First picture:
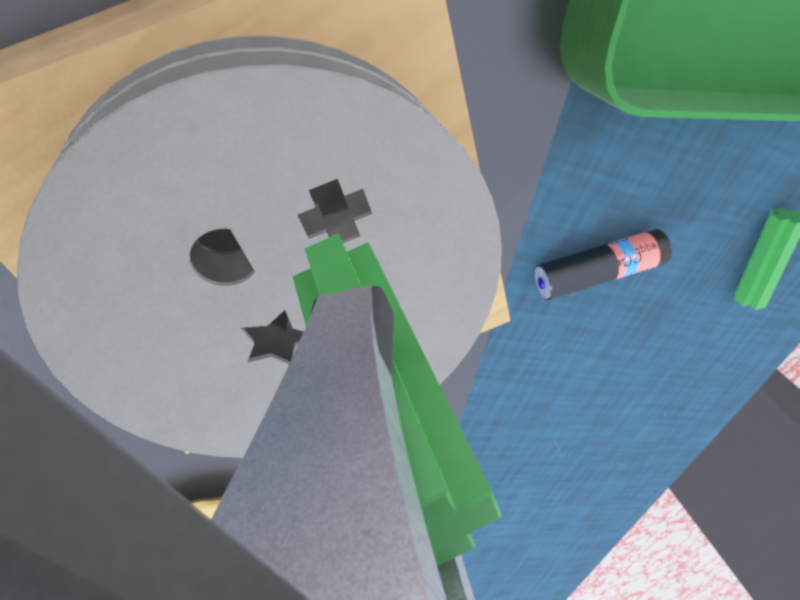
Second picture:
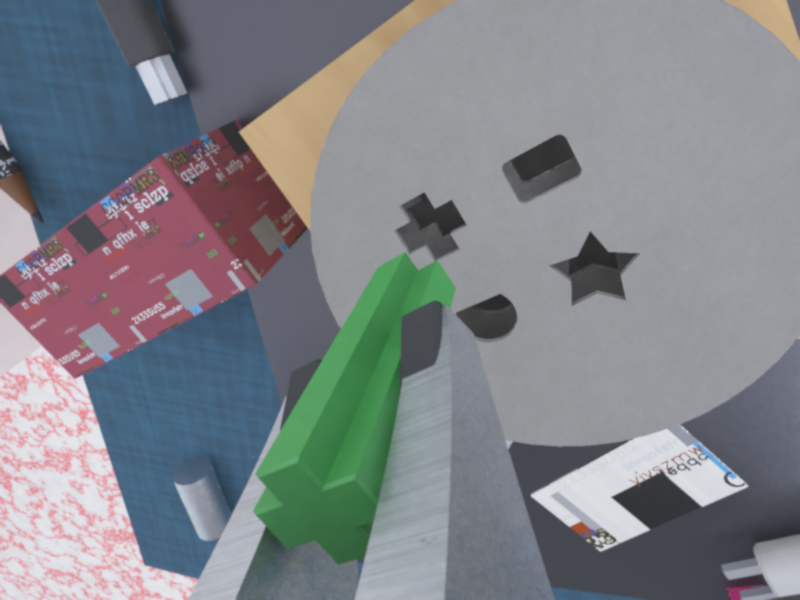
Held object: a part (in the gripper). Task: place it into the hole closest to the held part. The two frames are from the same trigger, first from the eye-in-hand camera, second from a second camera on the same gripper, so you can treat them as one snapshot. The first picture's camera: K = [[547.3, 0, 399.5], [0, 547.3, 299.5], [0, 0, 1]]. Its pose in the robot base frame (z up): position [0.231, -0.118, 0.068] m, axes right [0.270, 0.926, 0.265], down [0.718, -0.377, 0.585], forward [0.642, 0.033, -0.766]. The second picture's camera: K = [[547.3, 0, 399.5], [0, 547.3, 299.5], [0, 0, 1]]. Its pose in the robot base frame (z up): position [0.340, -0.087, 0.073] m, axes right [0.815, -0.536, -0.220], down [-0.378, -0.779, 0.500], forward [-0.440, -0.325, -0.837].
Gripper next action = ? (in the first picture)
Shift the part 3.8 mm right and 1.1 mm away from the camera. Then push it straight in.
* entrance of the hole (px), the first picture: (335, 214)
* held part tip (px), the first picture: (336, 270)
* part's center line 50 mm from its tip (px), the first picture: (416, 480)
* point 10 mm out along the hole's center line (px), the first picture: (343, 235)
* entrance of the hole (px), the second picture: (429, 228)
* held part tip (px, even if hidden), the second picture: (413, 290)
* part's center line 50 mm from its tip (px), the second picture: (339, 466)
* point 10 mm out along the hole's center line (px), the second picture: (422, 245)
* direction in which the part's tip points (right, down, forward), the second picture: [0.21, -0.47, 0.86]
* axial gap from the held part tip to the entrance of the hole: 23.6 mm
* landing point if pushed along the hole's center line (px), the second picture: (433, 243)
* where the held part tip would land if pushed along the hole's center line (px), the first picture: (318, 215)
